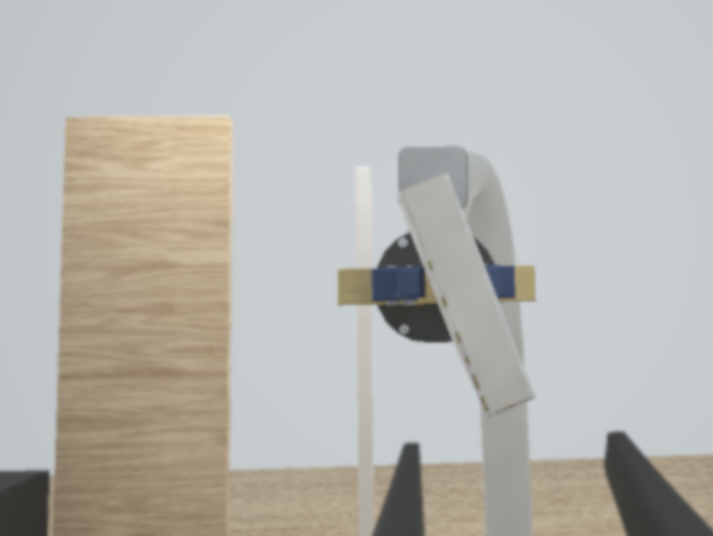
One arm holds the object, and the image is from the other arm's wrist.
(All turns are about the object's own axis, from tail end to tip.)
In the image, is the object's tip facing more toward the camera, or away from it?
toward
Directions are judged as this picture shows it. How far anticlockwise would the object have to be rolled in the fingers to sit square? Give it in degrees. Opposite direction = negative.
-21
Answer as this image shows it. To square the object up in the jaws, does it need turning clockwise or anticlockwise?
clockwise
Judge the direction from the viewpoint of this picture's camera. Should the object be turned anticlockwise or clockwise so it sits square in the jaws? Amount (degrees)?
21 degrees clockwise
